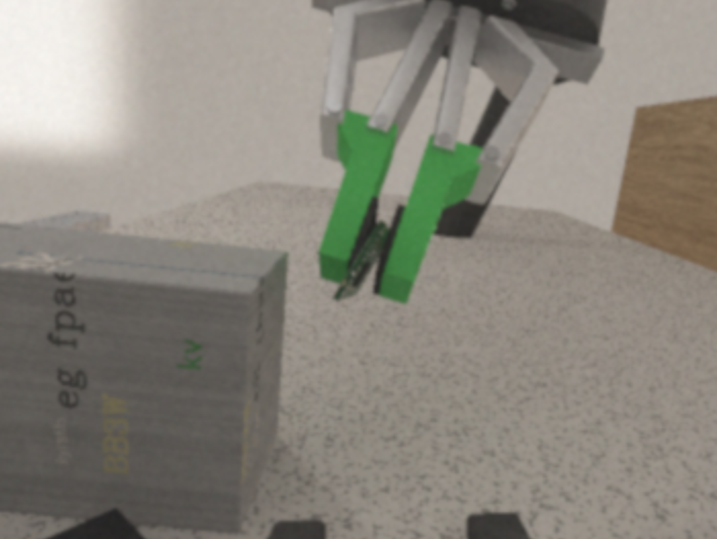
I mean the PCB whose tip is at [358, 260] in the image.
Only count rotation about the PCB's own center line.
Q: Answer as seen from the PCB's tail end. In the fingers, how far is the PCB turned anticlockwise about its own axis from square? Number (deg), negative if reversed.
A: +15
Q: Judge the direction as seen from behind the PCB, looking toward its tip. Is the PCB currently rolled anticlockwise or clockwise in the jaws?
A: Anticlockwise
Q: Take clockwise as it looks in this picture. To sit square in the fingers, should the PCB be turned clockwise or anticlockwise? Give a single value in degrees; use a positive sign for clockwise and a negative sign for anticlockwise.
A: -15
